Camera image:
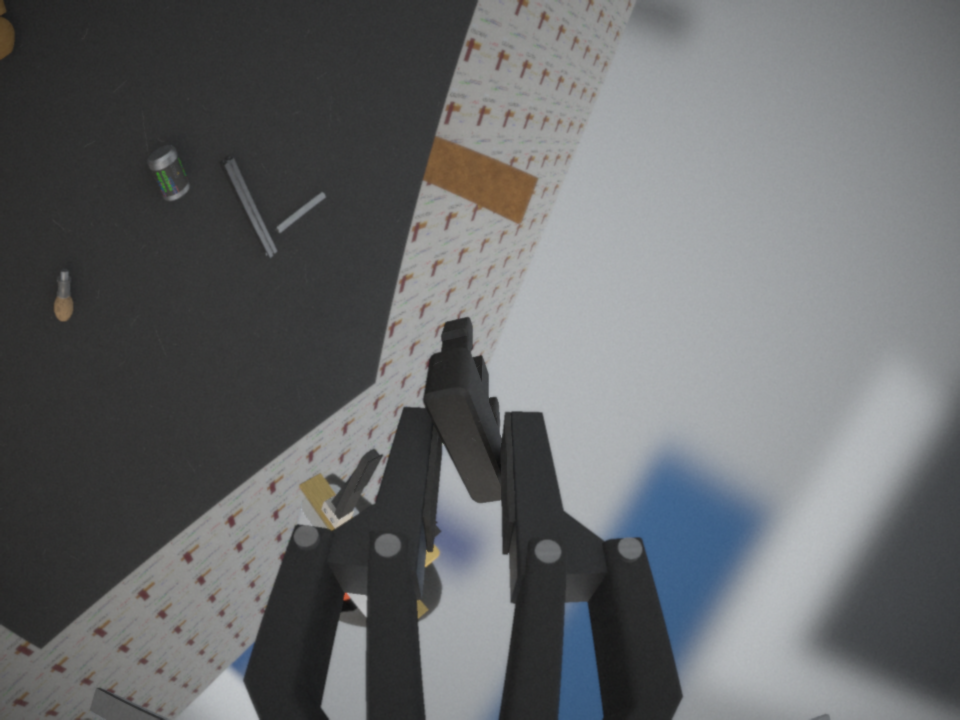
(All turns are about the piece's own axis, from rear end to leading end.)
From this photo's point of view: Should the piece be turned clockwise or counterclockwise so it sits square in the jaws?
clockwise
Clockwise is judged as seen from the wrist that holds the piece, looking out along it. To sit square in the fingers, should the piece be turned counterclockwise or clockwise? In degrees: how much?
18° clockwise
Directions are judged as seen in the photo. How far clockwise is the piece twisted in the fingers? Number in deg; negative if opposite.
-18
